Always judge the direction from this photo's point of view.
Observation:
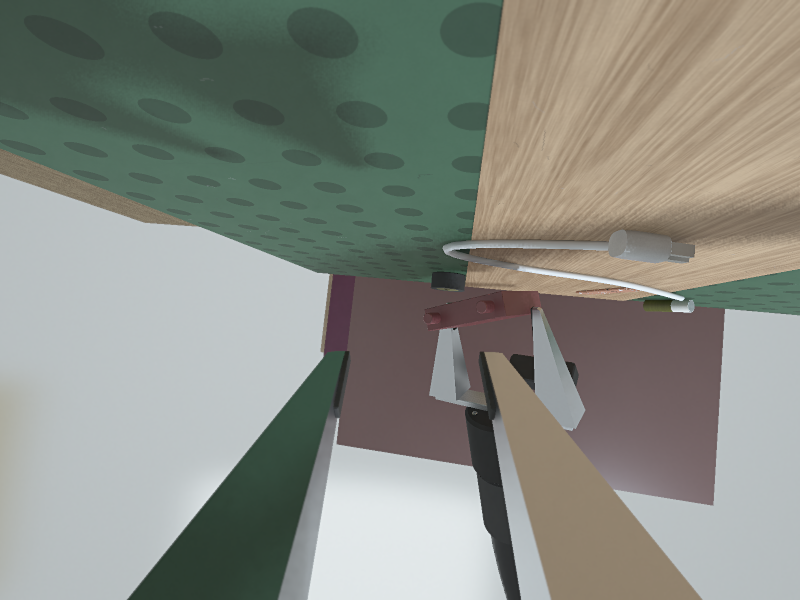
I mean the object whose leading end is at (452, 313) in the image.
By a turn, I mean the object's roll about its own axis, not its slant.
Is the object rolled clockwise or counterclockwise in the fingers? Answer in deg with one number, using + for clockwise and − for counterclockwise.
-14
